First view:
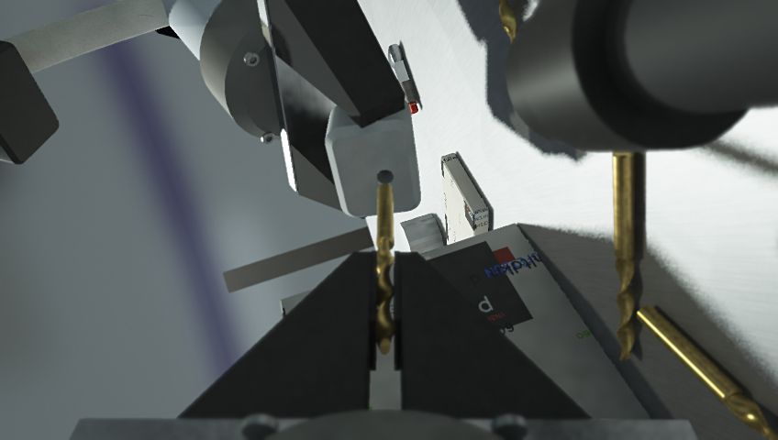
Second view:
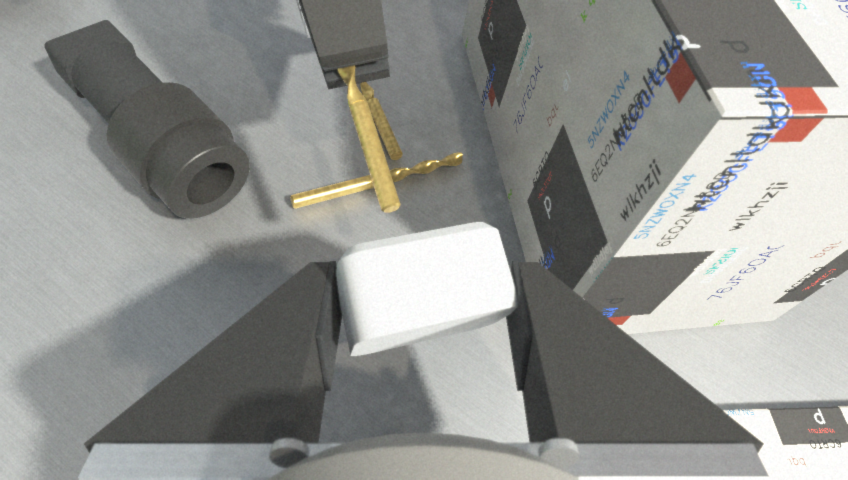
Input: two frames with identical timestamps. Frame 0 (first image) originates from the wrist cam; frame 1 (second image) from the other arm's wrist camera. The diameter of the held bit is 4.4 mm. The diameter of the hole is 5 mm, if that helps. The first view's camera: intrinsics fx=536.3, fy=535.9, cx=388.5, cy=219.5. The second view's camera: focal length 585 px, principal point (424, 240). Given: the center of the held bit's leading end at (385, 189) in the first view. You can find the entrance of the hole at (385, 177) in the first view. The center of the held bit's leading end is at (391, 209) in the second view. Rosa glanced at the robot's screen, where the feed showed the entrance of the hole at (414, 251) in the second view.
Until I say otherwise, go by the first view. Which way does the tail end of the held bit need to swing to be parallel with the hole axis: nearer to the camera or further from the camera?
Further

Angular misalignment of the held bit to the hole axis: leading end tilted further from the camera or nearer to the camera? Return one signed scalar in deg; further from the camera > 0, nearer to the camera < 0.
+4

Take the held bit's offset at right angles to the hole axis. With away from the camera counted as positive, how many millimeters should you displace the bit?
2.7 mm

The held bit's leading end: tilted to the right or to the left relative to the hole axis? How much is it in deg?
0°
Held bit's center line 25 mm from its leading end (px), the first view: (385, 240)
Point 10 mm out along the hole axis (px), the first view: (385, 196)
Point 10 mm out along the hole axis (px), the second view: (404, 208)
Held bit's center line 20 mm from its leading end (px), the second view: (366, 130)
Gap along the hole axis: 10.6 mm
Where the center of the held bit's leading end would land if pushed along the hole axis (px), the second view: (402, 254)
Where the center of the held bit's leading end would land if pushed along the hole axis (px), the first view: (385, 169)
